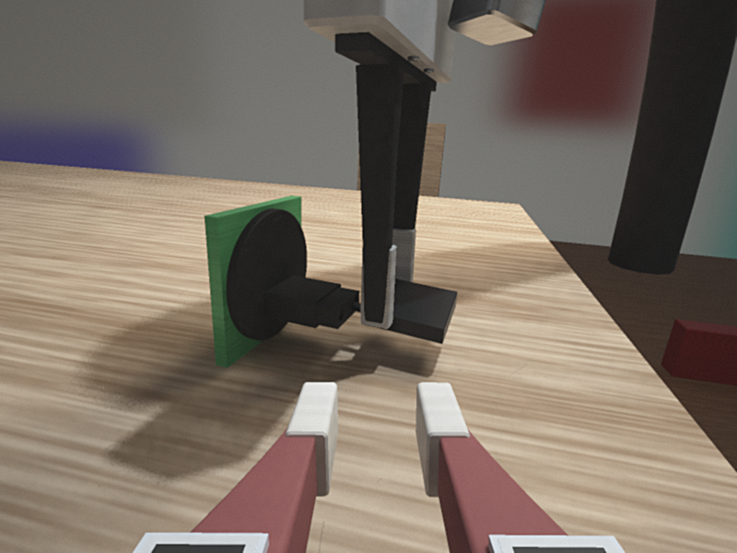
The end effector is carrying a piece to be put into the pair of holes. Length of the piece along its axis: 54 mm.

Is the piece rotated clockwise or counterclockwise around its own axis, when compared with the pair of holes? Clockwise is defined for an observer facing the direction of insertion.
Counterclockwise

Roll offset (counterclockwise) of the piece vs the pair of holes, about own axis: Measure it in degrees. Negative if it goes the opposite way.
17

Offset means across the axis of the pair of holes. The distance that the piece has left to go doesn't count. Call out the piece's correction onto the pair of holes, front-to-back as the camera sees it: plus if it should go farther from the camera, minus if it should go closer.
-11.7 mm

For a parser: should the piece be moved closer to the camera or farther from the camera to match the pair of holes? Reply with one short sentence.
It should be moved closer to the camera.

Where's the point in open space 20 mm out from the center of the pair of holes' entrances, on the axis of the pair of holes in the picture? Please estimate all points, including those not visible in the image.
[382, 315]

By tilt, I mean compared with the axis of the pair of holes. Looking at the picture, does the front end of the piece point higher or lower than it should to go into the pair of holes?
higher

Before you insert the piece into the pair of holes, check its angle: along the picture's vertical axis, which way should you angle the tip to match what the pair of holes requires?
Down

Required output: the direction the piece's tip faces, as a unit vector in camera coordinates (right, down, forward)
[-0.93, -0.19, 0.32]

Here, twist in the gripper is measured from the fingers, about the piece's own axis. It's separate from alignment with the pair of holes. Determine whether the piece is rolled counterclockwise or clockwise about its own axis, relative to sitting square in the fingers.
Counterclockwise

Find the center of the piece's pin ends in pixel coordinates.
[359, 295]

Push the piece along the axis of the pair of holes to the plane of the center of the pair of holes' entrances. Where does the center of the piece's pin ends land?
[358, 295]

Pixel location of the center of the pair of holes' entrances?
[349, 309]

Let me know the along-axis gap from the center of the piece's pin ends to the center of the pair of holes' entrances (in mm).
0.5 mm
